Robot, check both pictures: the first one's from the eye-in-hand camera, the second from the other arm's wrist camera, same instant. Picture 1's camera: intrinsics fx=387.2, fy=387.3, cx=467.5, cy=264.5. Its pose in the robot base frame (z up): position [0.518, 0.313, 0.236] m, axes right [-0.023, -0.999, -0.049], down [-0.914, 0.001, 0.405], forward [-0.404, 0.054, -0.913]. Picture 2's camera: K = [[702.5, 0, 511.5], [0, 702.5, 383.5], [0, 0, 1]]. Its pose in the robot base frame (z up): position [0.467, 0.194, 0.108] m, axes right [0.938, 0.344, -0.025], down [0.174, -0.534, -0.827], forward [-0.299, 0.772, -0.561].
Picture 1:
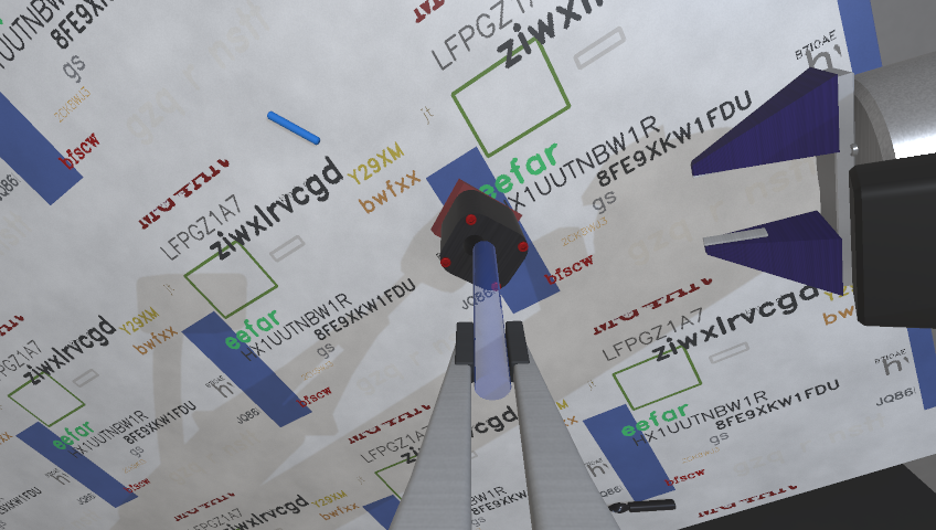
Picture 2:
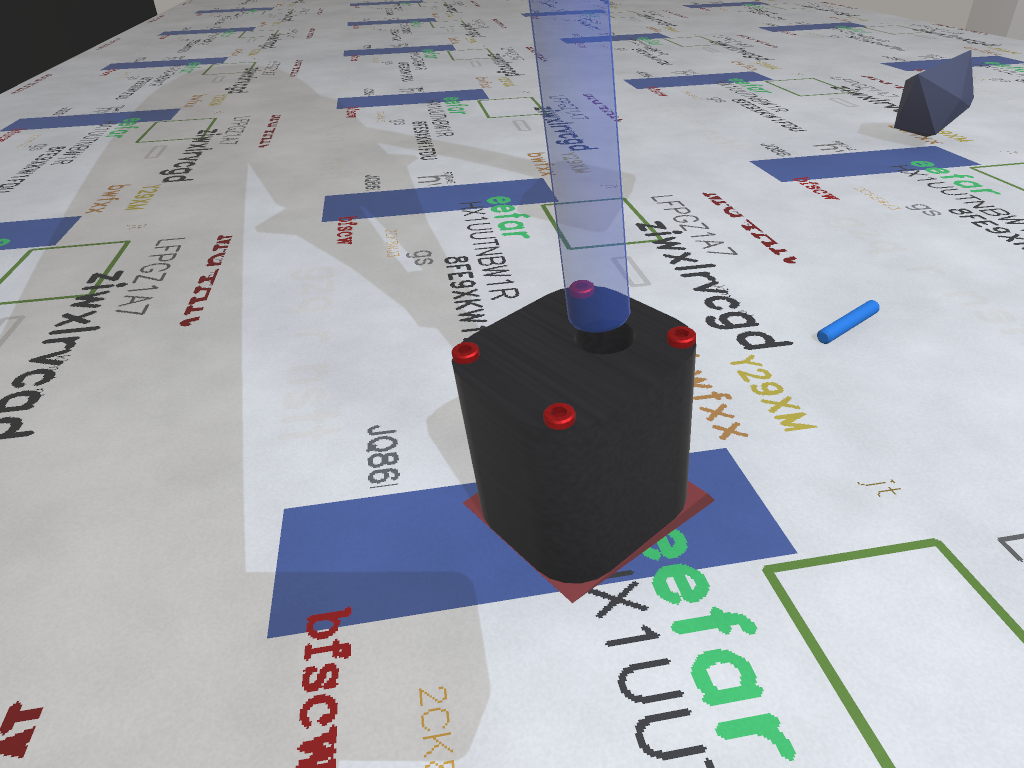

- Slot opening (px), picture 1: [474, 245]
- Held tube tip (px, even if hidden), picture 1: [484, 250]
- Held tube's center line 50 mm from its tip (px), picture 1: [487, 305]
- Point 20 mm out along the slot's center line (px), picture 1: [476, 261]
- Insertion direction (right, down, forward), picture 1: [-0.05, -0.45, 0.89]
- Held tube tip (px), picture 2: [599, 318]
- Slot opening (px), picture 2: [604, 336]
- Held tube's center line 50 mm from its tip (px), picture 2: [573, 47]
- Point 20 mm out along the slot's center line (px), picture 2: [601, 251]
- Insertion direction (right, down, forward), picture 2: [0.11, 0.78, 0.61]
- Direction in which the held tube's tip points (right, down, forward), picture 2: [0.15, 0.82, 0.55]
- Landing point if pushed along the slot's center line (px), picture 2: [600, 349]
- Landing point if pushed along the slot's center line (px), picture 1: [482, 244]
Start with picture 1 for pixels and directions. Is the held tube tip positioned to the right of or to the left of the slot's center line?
Right
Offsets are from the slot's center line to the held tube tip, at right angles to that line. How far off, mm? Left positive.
-4.8 mm
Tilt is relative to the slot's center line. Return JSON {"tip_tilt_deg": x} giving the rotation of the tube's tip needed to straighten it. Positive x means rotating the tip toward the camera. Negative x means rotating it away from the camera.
{"tip_tilt_deg": -3}
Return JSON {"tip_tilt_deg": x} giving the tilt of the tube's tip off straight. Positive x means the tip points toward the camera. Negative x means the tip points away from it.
{"tip_tilt_deg": 3}
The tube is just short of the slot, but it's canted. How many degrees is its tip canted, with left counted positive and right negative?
-3°
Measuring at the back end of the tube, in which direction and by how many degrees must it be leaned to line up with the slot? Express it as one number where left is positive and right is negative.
-3°
